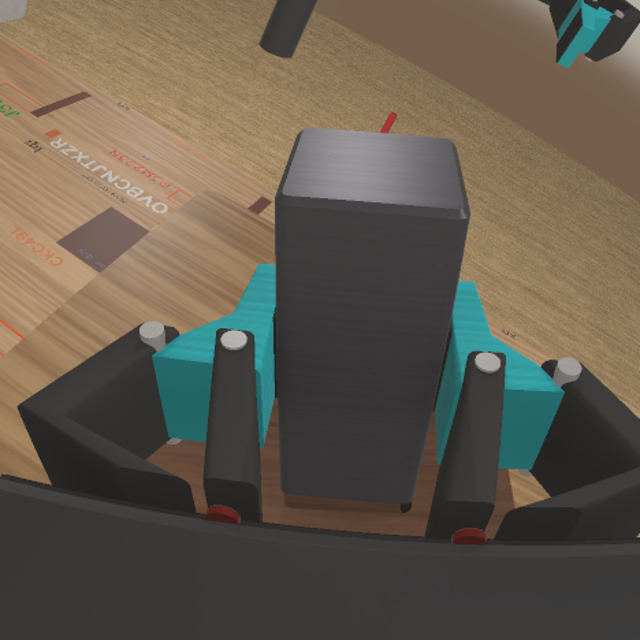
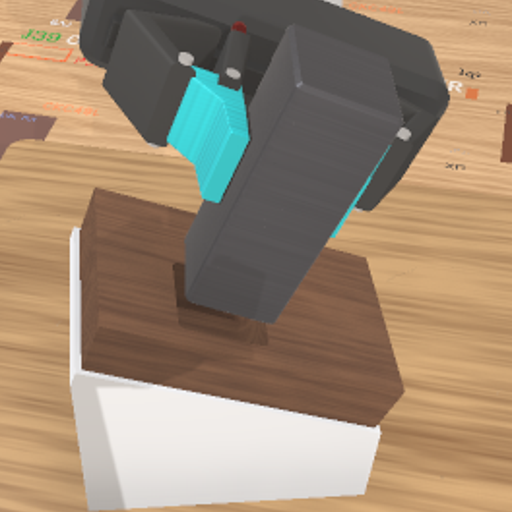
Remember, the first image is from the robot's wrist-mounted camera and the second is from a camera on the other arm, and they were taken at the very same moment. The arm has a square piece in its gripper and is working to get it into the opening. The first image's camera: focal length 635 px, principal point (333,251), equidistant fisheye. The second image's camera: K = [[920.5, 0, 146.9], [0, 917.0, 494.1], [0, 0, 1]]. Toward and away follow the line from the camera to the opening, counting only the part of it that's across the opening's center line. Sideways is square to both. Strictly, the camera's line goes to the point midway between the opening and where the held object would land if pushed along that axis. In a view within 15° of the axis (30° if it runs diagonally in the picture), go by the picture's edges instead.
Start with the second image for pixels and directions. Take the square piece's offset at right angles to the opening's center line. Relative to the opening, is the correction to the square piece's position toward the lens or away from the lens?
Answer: Toward the lens
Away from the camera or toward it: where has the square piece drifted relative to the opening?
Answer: Away from it
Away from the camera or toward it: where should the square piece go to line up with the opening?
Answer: Toward it
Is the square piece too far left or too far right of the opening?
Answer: left
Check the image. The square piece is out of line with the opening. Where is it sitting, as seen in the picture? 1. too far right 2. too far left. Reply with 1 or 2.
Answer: 2
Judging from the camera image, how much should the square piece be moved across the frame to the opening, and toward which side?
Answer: 1.1 mm toward the right
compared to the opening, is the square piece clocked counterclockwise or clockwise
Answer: clockwise
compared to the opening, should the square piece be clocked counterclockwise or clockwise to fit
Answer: counterclockwise
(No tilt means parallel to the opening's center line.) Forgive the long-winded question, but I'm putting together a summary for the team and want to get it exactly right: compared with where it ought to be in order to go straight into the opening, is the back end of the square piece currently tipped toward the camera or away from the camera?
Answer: Toward
